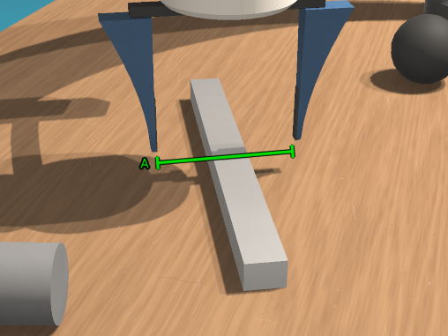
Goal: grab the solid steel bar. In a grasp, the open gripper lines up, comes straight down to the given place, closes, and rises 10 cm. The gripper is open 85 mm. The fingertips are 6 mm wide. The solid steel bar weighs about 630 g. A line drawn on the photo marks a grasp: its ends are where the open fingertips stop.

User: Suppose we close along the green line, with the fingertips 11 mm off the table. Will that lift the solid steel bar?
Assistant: Yes
